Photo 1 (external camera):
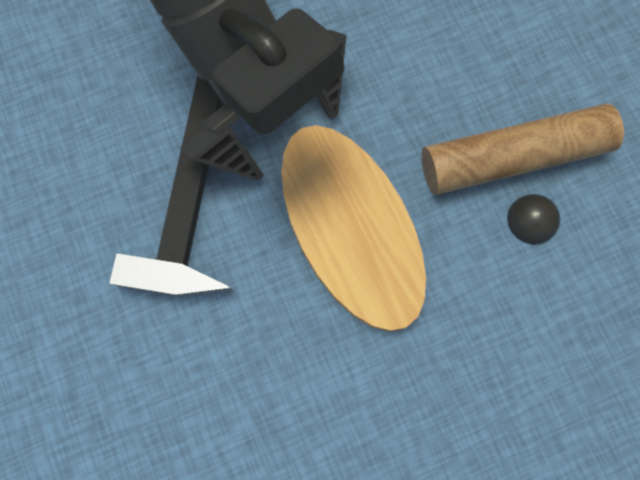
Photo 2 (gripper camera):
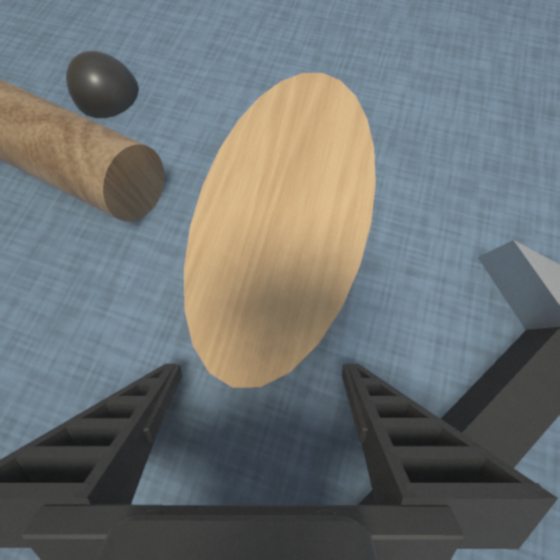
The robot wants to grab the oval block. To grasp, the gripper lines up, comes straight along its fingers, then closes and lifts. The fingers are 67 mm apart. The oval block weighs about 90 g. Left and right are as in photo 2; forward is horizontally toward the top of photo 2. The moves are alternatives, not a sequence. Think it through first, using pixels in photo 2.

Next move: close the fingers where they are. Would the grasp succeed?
Open fingertips: (181, 369) and (341, 369)
Their height above the table: 8 mm
Way in: clear.
The fingers overlap it by 9 mm from their tips.
They meet a corner or a slope.
That's too steep for friction to hold.
Answer: No

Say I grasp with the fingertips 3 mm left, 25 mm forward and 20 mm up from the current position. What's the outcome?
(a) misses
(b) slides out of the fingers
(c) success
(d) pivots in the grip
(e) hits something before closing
Open fingertips: (161, 303) and (342, 302)
Their height above the table: 28 mm
Way in: clear.
Between the pads: nothing. They close 15 mm short of it.
Answer: a

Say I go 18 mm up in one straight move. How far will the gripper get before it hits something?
Path of the gripper's tip: (261, 369) to (258, 372)
Height above the table: 8 mm to 26 mm
Nothing is in the way.
Answer: All the way
